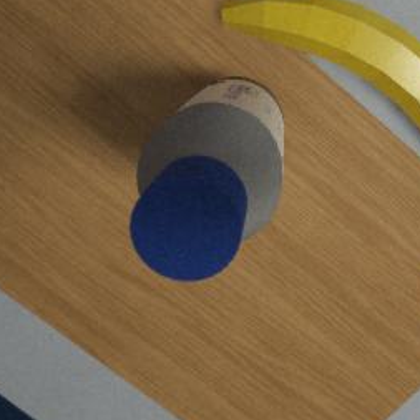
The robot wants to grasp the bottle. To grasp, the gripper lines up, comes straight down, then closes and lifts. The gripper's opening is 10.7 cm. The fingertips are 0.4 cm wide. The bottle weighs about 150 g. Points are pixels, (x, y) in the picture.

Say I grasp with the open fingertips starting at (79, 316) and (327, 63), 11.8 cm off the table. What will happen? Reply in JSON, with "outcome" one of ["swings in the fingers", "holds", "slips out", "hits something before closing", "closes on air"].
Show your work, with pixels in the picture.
Way in: clear.
The fingers overlap it by 2.2 cm from their tips.
Width at the pads: 2.7 cm
Once gripped, the pads press on it head-on.
Weight: about 150 g
Center of mass: (222, 152), 0.2 cm horizontally from the middle of where it's gripped
The pads can hold that.
Answer: {"outcome": "holds"}
